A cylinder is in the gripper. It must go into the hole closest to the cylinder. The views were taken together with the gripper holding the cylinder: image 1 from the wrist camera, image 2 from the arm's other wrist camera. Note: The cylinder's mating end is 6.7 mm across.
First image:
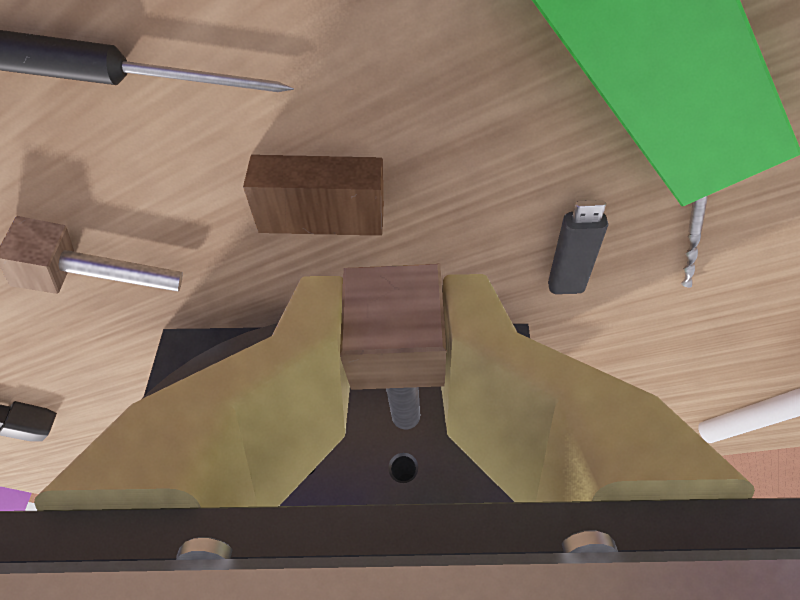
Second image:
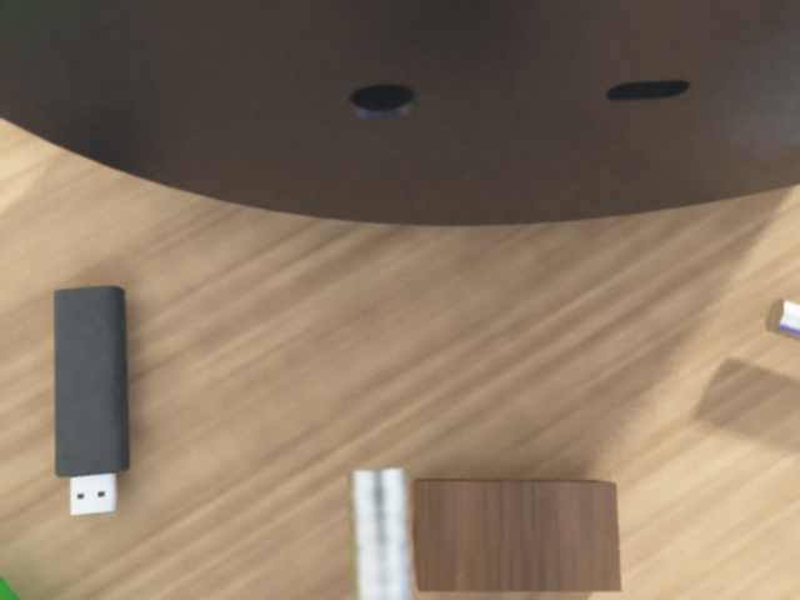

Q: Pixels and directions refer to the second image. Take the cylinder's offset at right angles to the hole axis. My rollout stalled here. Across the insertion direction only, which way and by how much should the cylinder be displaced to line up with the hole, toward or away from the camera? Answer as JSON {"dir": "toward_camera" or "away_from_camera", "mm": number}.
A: {"dir": "toward_camera", "mm": 1}
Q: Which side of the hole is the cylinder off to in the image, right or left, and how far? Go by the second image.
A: Left, 3 mm
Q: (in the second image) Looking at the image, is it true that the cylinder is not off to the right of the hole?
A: Yes
